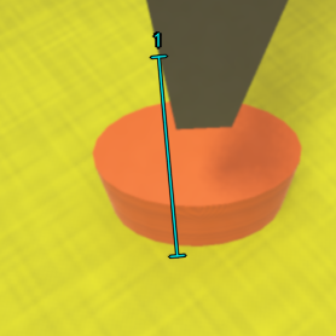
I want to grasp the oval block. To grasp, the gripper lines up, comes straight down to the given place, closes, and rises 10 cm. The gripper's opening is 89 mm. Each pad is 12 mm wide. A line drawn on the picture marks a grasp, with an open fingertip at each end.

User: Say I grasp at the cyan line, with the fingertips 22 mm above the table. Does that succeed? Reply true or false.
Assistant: true
